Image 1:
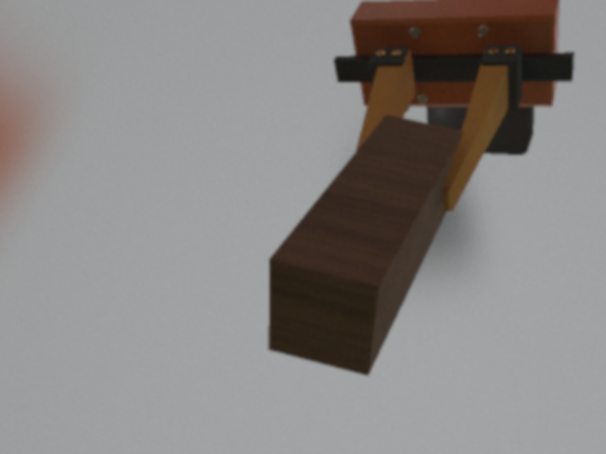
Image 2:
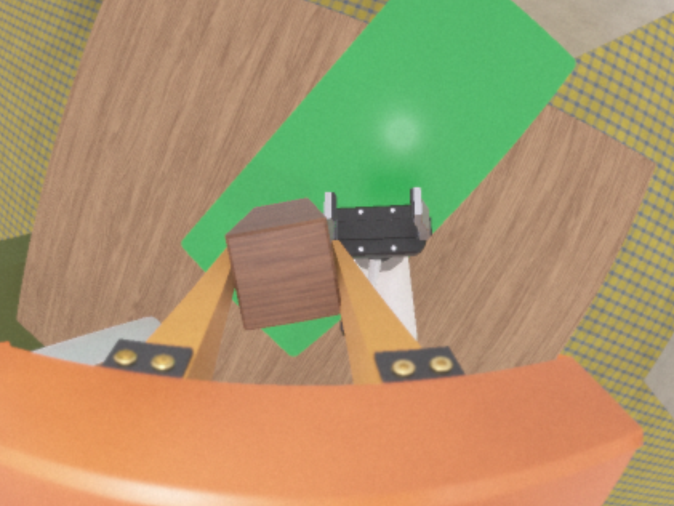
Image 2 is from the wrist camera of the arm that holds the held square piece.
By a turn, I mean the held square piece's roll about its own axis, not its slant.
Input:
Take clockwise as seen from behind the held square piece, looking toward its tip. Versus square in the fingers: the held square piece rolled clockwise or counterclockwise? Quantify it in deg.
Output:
12° counterclockwise
